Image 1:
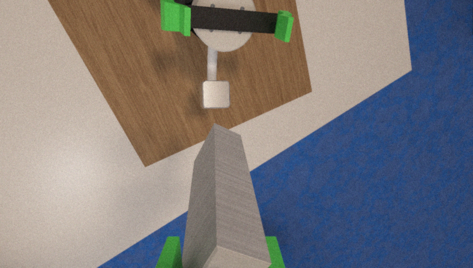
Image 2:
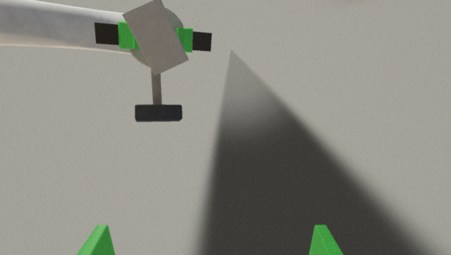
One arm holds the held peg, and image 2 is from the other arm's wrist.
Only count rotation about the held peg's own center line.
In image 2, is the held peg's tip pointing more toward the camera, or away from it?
toward
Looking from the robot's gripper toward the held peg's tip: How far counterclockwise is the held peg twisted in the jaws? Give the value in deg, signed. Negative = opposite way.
-28
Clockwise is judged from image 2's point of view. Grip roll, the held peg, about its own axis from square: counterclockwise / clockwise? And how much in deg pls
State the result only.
28° counterclockwise
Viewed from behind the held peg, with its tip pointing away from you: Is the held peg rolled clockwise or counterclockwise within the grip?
clockwise
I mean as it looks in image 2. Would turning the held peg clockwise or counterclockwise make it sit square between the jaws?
clockwise
